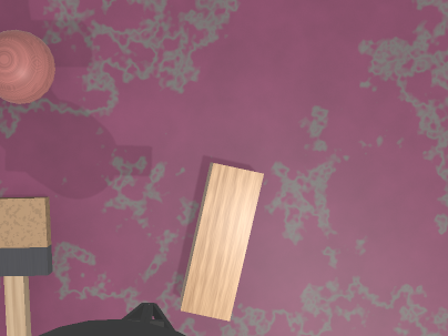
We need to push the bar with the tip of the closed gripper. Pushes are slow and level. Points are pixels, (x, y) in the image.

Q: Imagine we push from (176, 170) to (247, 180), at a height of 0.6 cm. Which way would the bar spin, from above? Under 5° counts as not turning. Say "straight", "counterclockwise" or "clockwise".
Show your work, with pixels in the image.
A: In the image, it goes mostly right.
The center of mass is at (219, 239).
The push's line passes above the center of mass.
Pushing right, above the center of mass, turns it clockwise.
Answer: clockwise
